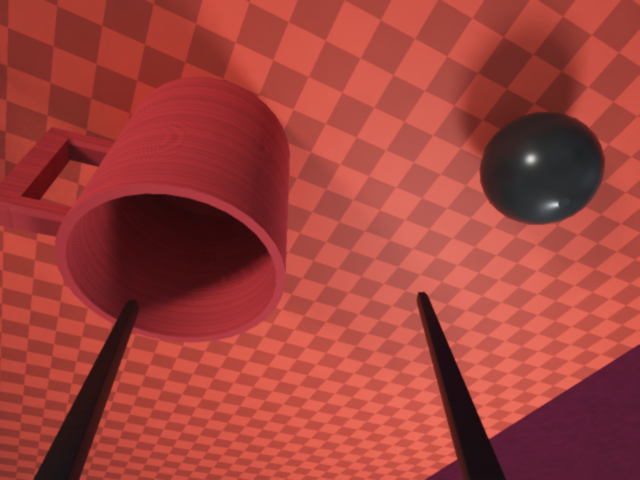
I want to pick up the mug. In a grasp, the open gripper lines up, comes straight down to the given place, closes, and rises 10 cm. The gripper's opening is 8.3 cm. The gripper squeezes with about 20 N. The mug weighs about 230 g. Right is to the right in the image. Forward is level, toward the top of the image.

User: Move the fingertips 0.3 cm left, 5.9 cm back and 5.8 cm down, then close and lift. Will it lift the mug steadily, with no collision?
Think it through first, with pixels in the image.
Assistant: Open fingertips: [199, 292] and [370, 287]
Their height above the table: 5.9 cm
Way in: a finger hits the mug at [183, 338].
Answer: No.

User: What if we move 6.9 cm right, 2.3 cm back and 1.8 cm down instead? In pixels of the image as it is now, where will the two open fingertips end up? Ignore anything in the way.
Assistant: [361, 303] and [585, 296]

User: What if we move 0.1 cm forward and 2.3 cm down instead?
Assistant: [155, 249] and [404, 243]

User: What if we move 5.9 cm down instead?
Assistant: [179, 189] and [387, 184]

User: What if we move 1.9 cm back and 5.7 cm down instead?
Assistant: [187, 228] and [383, 223]
